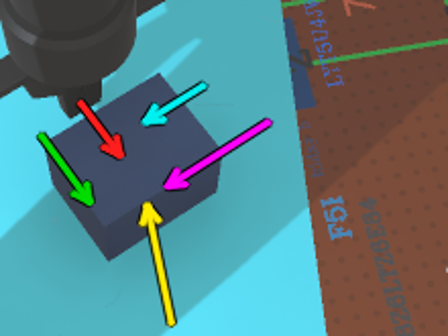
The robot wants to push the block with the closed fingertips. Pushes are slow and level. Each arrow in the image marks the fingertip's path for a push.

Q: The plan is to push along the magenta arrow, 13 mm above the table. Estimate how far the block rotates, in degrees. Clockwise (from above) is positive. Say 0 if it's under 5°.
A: 22
